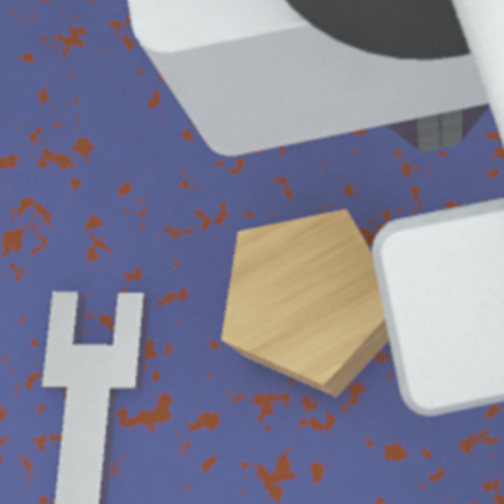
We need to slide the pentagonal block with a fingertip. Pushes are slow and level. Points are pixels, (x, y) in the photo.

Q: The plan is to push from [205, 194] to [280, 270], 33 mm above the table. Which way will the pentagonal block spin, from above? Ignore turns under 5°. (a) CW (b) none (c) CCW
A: b
